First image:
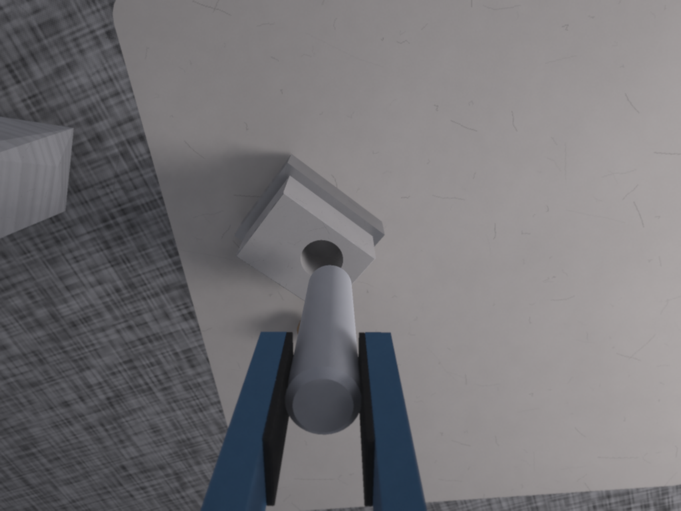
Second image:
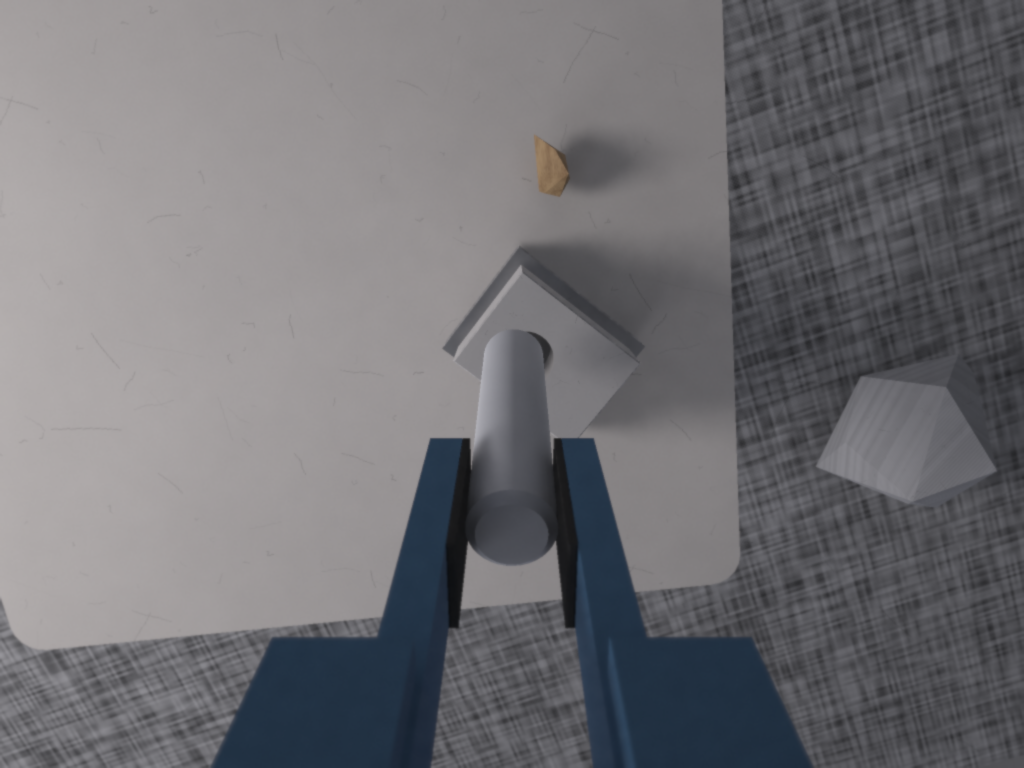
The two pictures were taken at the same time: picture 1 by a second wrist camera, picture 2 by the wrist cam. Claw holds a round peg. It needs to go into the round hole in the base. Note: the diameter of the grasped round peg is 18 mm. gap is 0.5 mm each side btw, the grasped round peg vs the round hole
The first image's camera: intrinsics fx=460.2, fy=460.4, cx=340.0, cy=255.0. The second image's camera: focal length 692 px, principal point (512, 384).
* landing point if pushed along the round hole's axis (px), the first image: (330, 269)
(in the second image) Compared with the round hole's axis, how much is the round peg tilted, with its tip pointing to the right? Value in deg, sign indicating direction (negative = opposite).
0
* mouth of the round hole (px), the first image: (321, 259)
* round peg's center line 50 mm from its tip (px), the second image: (512, 433)
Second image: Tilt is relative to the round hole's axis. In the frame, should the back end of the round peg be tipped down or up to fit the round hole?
up
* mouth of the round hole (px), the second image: (525, 359)
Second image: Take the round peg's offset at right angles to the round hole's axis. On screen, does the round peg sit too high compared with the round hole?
Yes
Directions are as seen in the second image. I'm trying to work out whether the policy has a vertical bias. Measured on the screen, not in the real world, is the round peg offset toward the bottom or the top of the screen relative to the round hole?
Top
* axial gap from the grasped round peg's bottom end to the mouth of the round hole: 14.3 mm
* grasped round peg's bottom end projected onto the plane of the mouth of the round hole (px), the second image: (513, 345)
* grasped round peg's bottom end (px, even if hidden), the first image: (330, 284)
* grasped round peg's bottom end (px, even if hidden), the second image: (513, 354)
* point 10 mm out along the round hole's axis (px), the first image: (320, 269)
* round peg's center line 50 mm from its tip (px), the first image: (327, 334)
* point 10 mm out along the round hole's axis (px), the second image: (525, 366)
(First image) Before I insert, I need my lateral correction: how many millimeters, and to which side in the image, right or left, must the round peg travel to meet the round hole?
4.2 mm, left
